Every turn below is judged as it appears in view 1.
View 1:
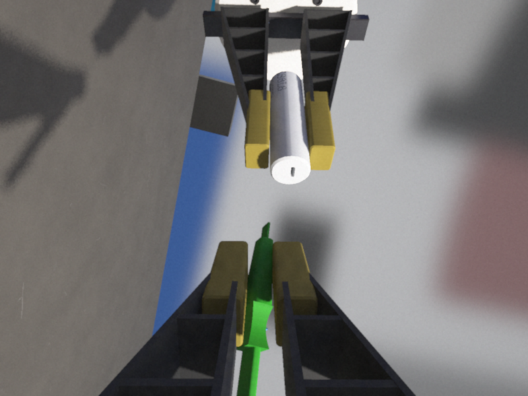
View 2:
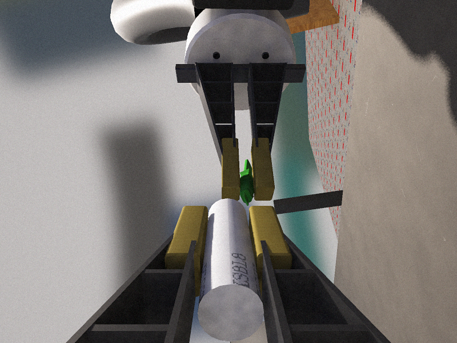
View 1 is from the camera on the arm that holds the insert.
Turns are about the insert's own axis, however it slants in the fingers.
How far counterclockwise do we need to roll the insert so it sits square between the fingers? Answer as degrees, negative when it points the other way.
26
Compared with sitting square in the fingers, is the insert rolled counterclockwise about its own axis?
No
